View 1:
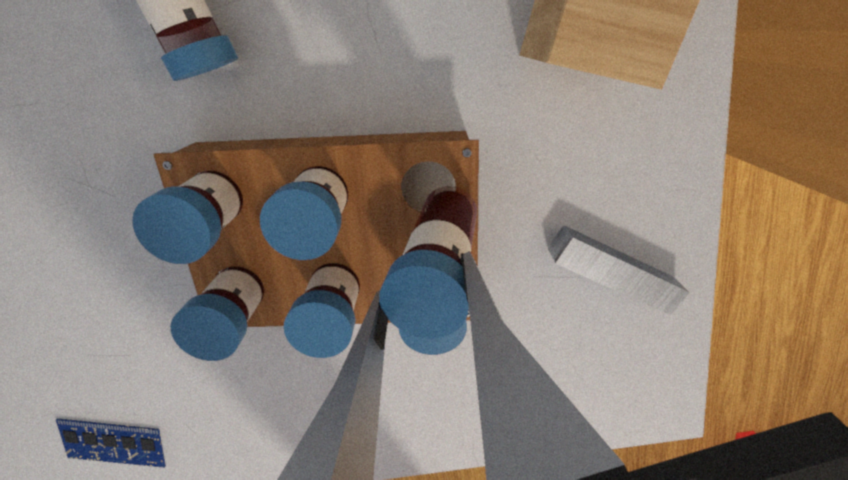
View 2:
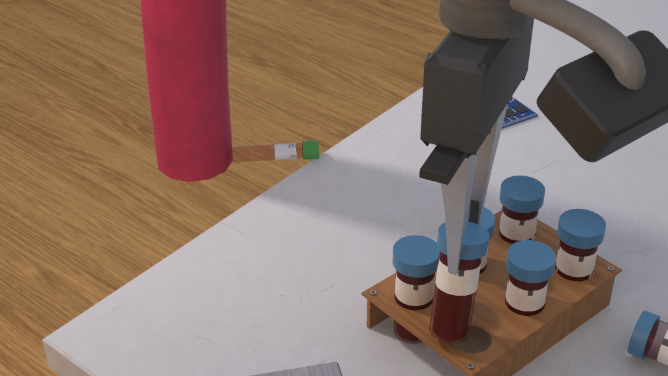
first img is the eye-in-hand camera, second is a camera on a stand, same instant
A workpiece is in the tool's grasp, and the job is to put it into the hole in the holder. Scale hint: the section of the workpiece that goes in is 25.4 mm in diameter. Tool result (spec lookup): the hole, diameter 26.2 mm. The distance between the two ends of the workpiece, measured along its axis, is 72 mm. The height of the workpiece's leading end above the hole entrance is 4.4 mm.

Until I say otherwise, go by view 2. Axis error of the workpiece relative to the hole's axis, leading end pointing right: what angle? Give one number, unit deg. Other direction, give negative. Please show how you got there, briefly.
Leading end at [449, 332]
50 mm back along its center line: [459, 263]
If it were straight, that would be at [454, 272]
The difference has a component of 4.1 px right
At about 1.68 px/mm, that's 4.1 / 1.68 = 2.4 mm
Its tail end leans asin(2.4 / 50) = 3° that way, so its leading end points left
Answer: -3
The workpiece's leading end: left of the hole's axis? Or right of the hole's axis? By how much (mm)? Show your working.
Leading end at [449, 332], hole at [471, 338]
Gap along the axis ≈ 4.4 mm
Pushed straight in, it lands at [448, 337]
Its miss has a component of 22.3 px left
Scale that way ≈ 1.6 px/mm
Offset = 22.3 / 1.6 = 13.9 mm
Answer: 13.9 mm left
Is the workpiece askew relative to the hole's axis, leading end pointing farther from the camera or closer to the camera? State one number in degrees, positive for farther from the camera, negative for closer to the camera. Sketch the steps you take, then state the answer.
If it were straight, the workpiece would be seen about 46° from end-on
It's seen about 56° from end-on
Its tail end leans 56 - 46 = 10° farther from the camera, so its leading end points closer to the camera
Answer: -10
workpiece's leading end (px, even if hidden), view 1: [450, 209]
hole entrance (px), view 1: [428, 188]
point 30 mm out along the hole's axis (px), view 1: [428, 211]
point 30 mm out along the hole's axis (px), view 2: [474, 303]
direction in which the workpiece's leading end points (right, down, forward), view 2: [-0.07, 0.90, 0.44]
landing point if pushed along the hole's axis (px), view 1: [450, 206]
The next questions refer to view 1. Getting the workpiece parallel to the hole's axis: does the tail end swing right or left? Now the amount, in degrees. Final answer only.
10° right
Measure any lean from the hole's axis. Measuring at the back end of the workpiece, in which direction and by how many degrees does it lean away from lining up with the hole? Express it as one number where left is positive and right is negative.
+10°
